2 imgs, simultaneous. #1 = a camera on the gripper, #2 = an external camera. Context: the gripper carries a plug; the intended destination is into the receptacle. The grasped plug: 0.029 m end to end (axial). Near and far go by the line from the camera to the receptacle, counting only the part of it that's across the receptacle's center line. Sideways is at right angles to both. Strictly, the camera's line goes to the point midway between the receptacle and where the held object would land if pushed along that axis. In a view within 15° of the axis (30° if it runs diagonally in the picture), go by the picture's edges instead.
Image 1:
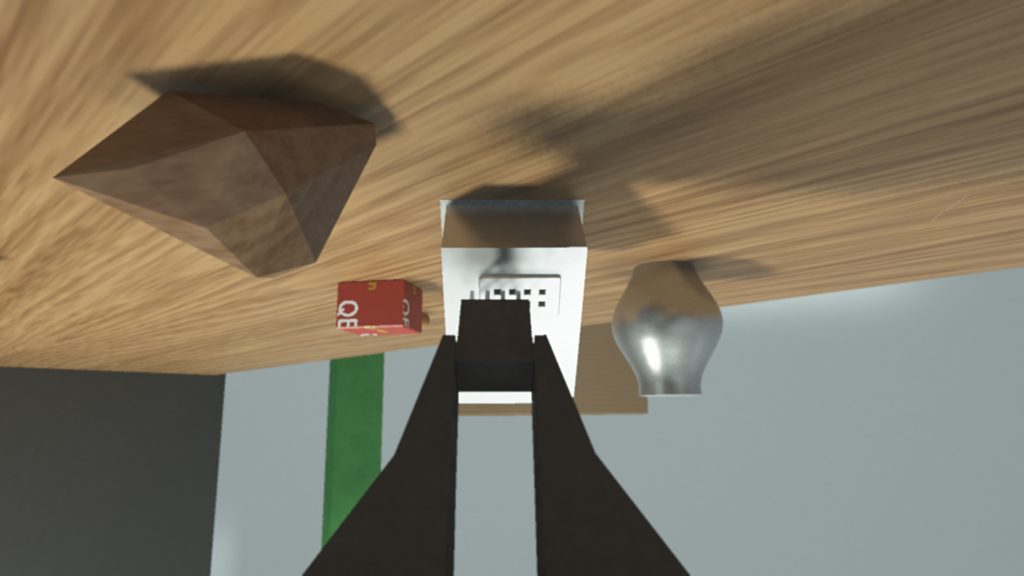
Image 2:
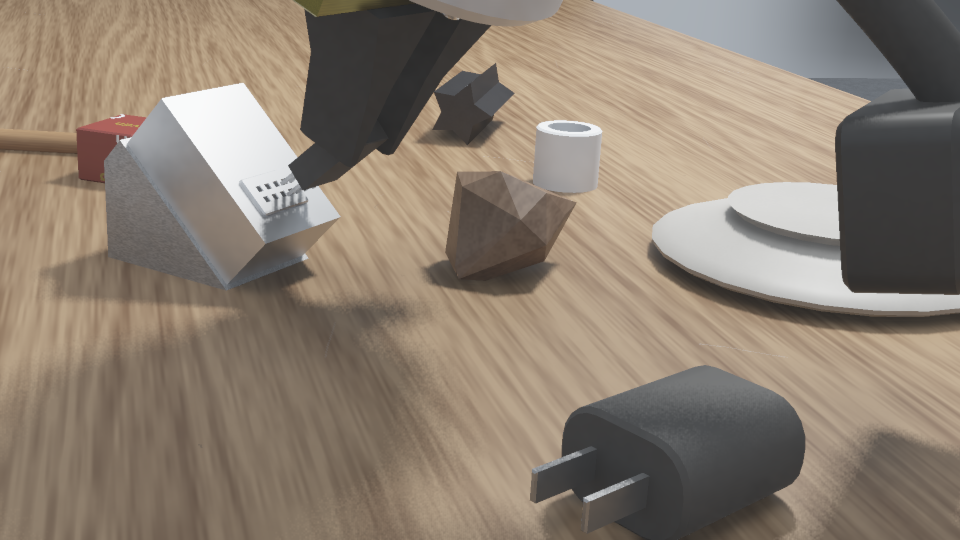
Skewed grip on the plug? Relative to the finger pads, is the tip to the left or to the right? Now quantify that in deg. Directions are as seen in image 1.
0 degrees
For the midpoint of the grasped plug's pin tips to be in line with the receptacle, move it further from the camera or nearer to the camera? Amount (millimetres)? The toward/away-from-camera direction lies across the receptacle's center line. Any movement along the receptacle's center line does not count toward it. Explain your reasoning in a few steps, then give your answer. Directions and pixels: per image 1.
Image 1: tip at [495, 298], receptacle at [519, 298]
Image 2: tip at [297, 185], receptacle at [275, 190]
Let g be the gap along the axis, d the offset away from image 1's camera, and s the offset to the right in image 1
s ≈ -5.7 mm
In image 1 it looks -0.1 mm out along the axis: 0.6 g + 0.8 d + 0.02 s = -0.1
In image 2 it looks 3.4 mm across the axis (right is positive): -0.95 d - 0.31 s = 3.4
Solving: g = 2.3 mm, d = -1.7 mm
Answer: further, 1.7 mm
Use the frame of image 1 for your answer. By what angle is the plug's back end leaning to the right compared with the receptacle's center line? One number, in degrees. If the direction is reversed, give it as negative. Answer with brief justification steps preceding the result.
Tip at [495, 298]
20 mm back along its center line: [495, 348]
If it were straight, that would be at [495, 357]
The difference has a component of 0.1 px to the left
At about 4.89 px/mm, that's 0.1 / 4.89 = 0.0 mm
Its back end leans asin(0.0 / 20) = 0° that way
Answer: 0
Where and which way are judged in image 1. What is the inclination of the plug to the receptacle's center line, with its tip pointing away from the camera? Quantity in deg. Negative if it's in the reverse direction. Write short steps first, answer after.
If it were straight, the plug would be seen about 37° from end-on
It's seen about 30° from end-on
Its back end leans 37 - 30 = 7° nearer to the camera, so its tip points further from the camera
Answer: +7
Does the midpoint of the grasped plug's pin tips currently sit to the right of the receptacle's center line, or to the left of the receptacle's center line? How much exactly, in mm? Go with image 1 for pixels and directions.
left, 5.7 mm
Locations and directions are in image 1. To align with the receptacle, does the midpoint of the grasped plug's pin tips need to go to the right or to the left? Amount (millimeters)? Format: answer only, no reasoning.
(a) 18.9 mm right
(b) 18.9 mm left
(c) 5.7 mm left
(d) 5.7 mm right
d
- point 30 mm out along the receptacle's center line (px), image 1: [524, 388]
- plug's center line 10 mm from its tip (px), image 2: [319, 167]
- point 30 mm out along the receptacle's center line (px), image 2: [337, 122]
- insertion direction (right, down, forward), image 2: [-0.63, 0.55, 0.56]
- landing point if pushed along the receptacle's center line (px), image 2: [292, 190]
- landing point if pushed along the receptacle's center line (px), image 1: [495, 292]
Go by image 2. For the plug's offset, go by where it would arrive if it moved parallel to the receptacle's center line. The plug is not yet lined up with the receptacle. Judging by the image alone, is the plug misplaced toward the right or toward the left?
Toward the right
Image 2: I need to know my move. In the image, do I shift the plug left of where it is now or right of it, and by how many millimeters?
Left of it, 3.4 mm
